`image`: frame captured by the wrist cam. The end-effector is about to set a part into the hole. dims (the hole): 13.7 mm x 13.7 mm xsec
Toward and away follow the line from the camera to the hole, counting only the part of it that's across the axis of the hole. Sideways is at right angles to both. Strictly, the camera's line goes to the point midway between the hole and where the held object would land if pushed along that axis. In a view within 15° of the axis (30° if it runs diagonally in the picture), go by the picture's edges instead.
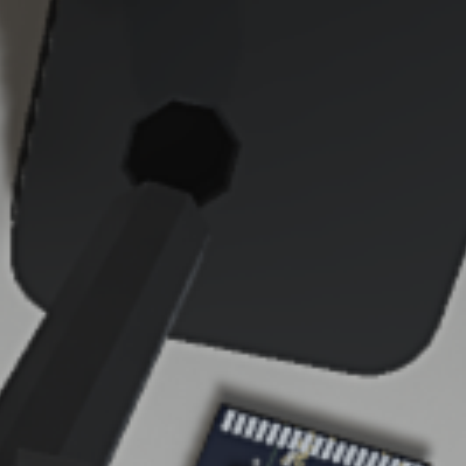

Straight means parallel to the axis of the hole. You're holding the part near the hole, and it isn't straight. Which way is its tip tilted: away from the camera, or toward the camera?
toward
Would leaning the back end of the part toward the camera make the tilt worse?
No
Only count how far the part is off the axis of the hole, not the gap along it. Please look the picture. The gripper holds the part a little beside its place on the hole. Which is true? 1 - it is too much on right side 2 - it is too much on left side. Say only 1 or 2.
2
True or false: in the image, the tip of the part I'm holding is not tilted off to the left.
True
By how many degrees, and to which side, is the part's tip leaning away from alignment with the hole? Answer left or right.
20 degrees, right
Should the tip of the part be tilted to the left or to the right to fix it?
The tip should be tilted to the left.
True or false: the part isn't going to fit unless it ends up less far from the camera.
True
